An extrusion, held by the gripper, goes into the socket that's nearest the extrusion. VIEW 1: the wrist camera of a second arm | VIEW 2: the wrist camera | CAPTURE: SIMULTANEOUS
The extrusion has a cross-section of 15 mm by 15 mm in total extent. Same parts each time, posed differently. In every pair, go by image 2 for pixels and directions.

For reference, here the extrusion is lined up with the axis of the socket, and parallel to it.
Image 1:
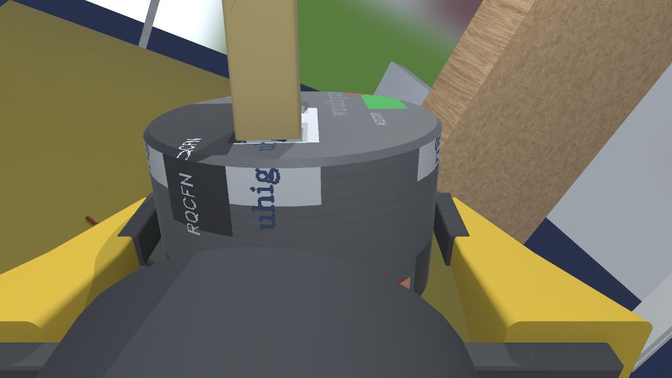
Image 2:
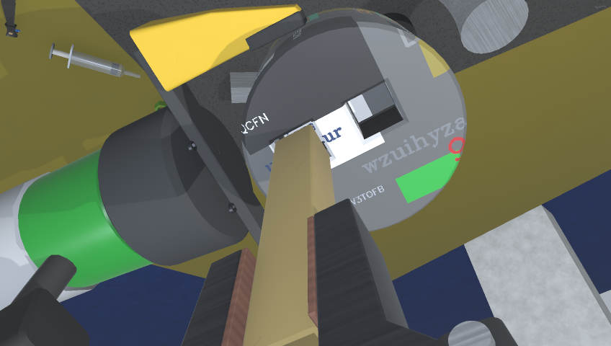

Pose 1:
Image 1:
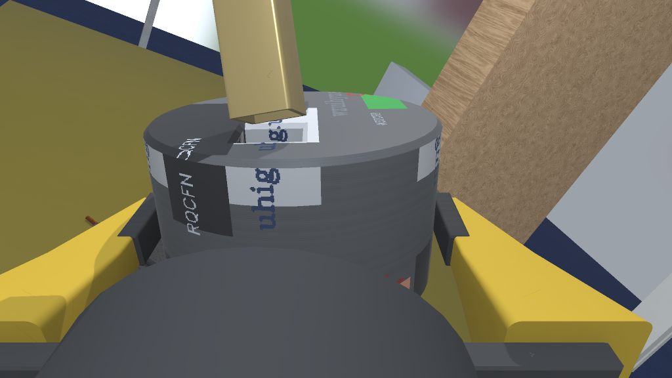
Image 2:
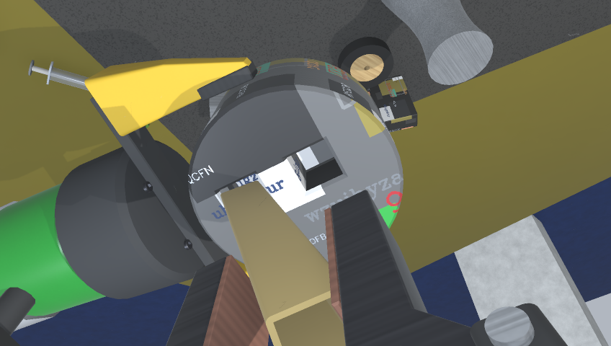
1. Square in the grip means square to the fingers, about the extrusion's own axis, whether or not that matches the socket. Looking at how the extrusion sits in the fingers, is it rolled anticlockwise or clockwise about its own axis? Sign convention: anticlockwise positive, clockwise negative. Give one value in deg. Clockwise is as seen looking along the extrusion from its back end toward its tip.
-12

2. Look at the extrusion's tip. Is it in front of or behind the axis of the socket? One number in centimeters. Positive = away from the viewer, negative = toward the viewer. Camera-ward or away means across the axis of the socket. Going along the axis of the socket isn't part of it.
+0.02

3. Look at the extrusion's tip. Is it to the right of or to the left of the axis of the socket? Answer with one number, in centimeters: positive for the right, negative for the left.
0.00

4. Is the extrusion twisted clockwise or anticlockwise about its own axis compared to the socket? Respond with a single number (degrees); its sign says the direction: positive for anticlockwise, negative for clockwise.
-12

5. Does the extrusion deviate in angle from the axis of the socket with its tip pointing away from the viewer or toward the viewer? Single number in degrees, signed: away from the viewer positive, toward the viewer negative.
+19

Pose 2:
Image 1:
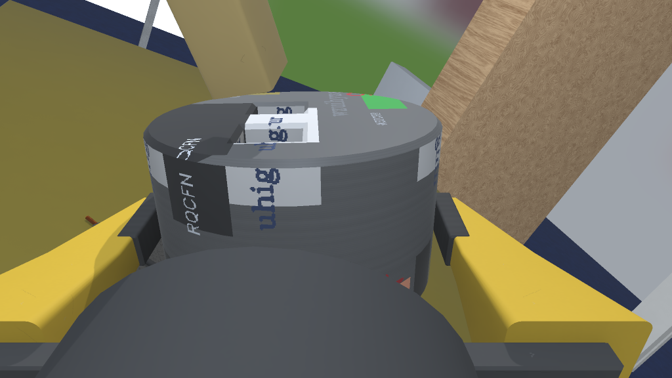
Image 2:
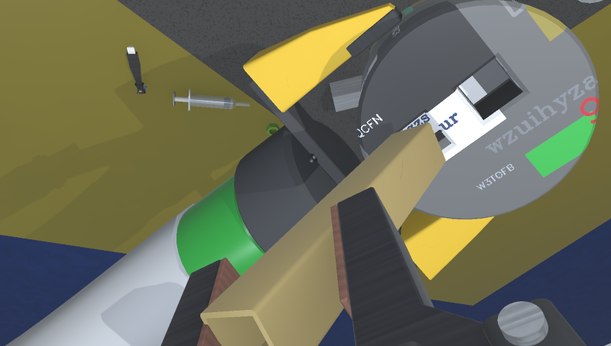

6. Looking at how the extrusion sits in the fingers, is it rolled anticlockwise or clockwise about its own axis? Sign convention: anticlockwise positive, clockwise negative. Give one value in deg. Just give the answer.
-3

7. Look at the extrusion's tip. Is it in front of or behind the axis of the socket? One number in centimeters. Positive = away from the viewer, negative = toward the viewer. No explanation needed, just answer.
-0.34

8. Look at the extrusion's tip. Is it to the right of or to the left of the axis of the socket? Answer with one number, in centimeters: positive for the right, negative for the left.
-0.15

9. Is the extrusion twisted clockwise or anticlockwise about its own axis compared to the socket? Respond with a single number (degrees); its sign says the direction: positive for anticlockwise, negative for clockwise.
-15

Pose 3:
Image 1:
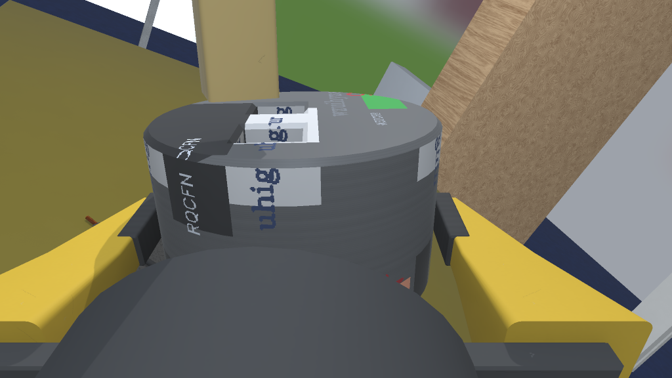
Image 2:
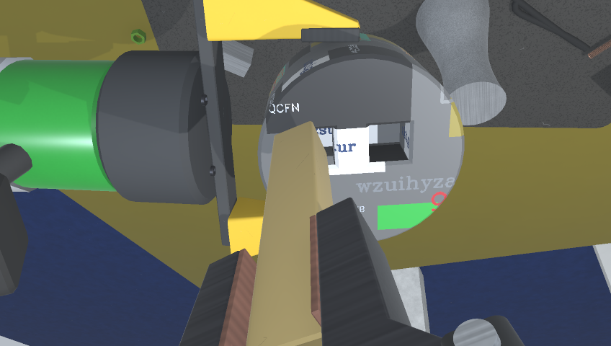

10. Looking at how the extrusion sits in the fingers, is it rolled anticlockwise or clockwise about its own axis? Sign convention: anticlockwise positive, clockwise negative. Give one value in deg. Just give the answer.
-6

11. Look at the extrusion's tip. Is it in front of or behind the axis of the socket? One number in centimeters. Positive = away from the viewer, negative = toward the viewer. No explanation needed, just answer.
-0.57

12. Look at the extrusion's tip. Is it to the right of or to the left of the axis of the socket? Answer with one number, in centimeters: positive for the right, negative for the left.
-0.52

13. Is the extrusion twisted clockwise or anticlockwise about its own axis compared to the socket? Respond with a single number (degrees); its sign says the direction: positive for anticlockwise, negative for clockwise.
+19

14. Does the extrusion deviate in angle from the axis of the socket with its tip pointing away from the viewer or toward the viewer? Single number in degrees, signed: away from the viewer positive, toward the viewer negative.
-1

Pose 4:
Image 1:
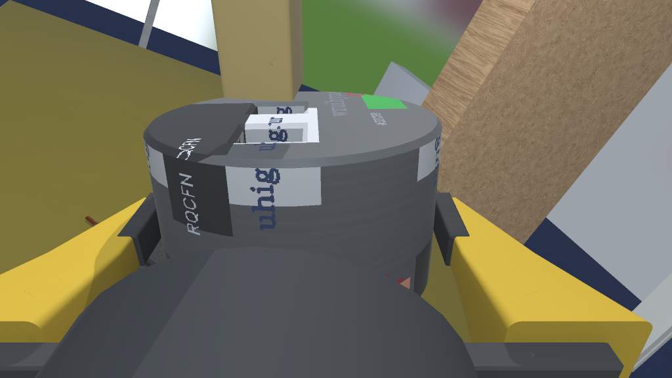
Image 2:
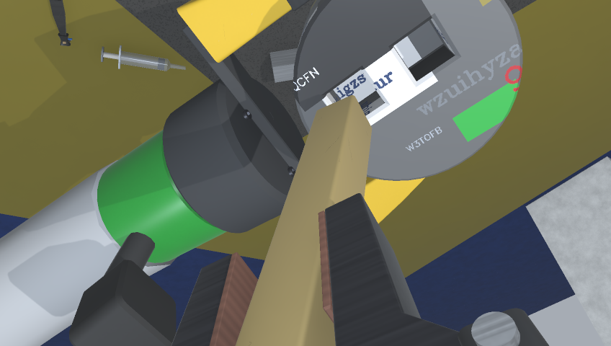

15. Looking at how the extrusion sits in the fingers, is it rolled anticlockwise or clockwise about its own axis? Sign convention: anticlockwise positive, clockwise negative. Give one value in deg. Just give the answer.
0

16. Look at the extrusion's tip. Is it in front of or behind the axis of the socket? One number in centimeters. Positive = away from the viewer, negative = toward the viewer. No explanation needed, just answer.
+0.28

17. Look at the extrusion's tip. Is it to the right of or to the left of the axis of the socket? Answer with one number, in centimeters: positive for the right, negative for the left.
-0.50

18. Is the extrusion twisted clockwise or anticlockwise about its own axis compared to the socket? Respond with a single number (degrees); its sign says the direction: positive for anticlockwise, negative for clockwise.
-8

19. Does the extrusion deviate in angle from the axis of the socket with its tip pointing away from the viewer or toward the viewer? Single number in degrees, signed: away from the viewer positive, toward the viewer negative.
-5
